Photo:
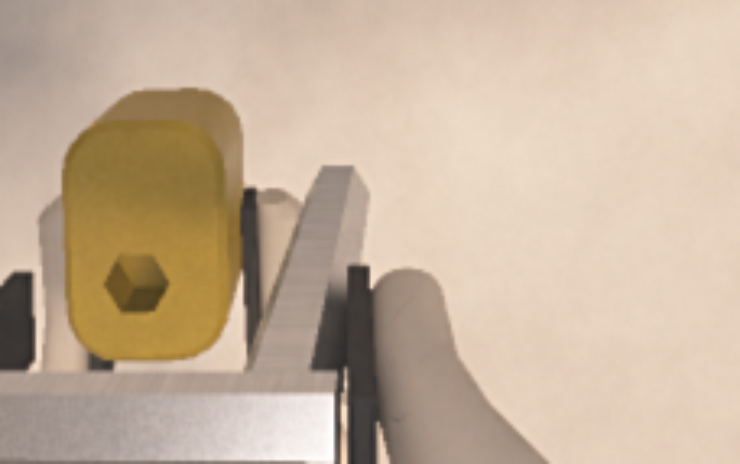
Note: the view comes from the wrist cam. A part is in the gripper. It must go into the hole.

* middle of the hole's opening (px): (136, 283)
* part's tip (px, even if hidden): (338, 192)
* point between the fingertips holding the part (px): (191, 311)
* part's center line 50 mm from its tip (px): (304, 328)
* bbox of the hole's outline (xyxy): [105, 254, 168, 312]
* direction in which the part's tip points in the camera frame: [0.07, -0.01, 1.00]
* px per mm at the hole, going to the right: 7.6
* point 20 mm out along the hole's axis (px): (104, 341)
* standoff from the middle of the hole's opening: 0.5 mm
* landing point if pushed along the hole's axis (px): (338, 191)
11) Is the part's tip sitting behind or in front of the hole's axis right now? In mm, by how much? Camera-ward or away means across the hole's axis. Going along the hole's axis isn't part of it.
in front, 20.1 mm
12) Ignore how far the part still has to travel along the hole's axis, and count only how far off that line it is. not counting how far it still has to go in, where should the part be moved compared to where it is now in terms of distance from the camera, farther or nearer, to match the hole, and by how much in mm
farther, 20.1 mm
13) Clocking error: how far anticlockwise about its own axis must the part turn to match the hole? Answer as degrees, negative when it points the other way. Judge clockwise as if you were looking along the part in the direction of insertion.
0.0
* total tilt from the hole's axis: 3.0°
